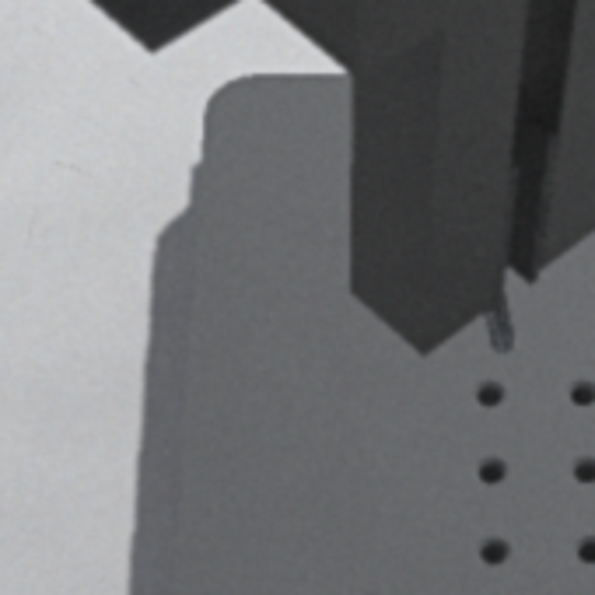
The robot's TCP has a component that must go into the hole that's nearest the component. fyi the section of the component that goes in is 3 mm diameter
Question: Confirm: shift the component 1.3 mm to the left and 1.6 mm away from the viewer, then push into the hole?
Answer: No. Swing the component's top 10° to the right and 4° toward the viewer, pivoting on its bottom. Then make that move, and guide it straight in.
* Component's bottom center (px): (503, 345)
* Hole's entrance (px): (491, 471)
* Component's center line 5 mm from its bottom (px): (497, 315)
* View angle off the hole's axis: 36°
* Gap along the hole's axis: 27.8 mm
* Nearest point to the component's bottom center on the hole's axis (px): (492, 334)
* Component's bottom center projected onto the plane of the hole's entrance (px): (500, 481)
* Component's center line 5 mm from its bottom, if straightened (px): (504, 317)
